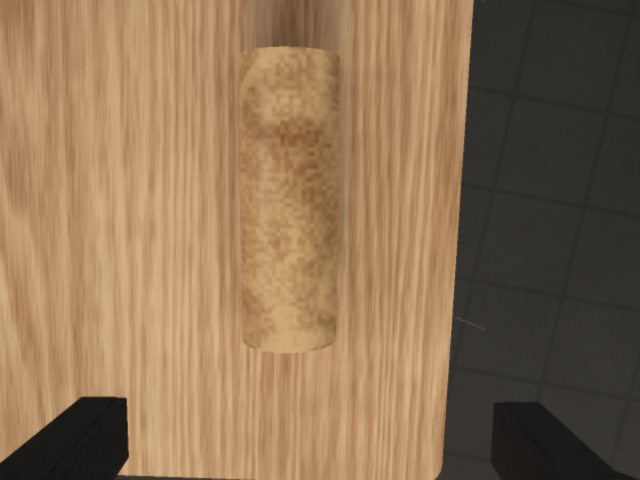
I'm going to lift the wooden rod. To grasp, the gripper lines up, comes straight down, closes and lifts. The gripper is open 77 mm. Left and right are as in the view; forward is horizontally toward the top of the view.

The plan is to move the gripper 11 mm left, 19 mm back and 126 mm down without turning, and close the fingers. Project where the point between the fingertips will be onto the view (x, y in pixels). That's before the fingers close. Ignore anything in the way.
(290, 336)

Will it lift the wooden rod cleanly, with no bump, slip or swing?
Yes
